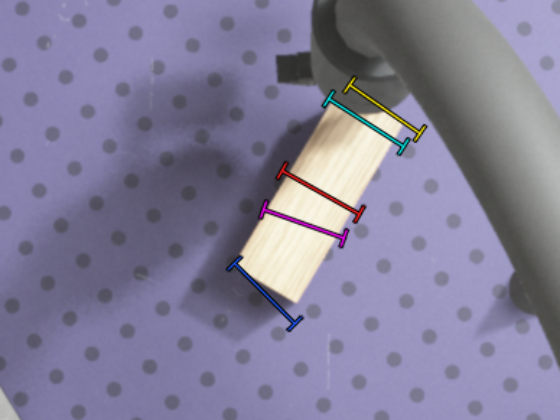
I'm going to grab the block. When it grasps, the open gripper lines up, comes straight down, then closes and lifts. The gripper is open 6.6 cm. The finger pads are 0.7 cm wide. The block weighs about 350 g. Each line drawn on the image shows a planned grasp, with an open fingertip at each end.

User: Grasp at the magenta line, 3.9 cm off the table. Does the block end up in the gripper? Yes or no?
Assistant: Yes
